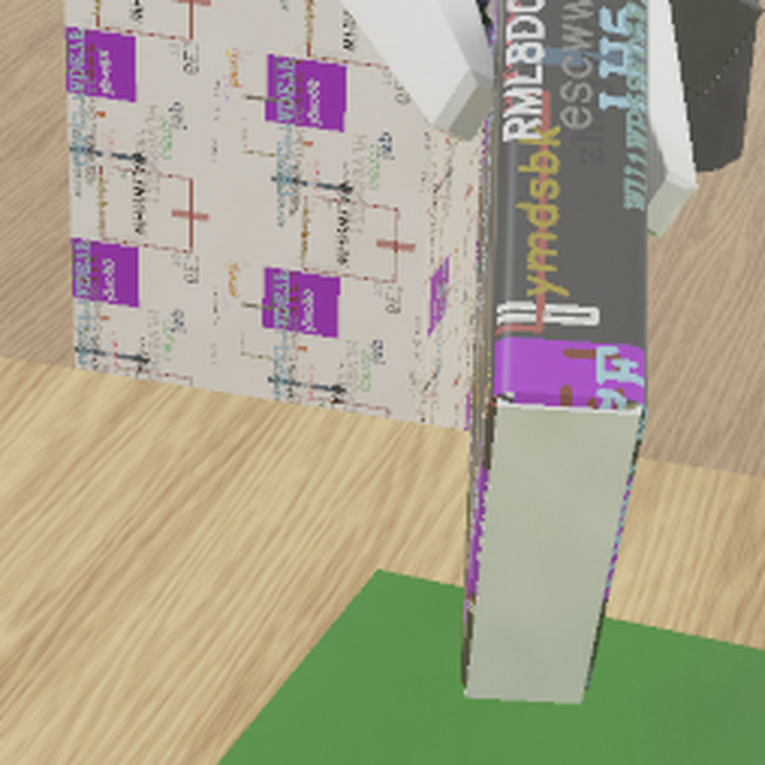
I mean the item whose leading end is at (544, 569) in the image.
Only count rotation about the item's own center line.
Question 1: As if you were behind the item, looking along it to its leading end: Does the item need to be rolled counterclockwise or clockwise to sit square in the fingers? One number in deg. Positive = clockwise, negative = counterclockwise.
-31
